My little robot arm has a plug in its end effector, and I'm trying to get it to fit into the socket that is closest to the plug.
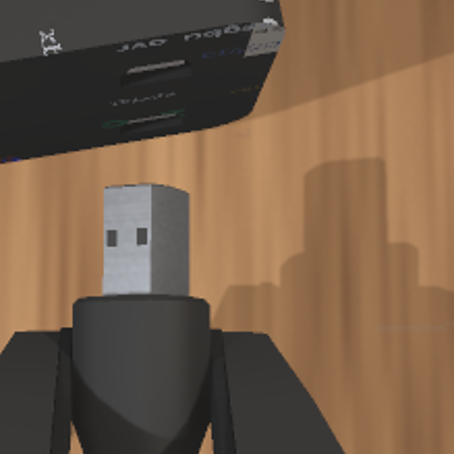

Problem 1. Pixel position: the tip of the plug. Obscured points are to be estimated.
[142, 189]
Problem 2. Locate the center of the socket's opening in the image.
[157, 73]
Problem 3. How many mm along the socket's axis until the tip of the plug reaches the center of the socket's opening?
13 mm
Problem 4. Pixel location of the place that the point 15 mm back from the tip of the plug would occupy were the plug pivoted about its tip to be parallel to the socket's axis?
[166, 325]
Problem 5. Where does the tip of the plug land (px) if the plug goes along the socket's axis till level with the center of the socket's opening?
[122, 77]
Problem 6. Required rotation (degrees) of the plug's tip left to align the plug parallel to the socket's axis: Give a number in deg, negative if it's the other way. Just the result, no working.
10
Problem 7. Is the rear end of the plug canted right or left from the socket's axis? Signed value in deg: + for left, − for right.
10
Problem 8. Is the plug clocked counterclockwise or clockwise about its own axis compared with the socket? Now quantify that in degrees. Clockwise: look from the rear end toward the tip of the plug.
27 degrees counterclockwise
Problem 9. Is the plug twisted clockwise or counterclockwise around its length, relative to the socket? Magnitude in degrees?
27 degrees counterclockwise
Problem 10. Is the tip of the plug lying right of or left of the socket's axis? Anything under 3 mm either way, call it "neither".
left
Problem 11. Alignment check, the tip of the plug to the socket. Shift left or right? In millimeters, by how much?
4 mm right
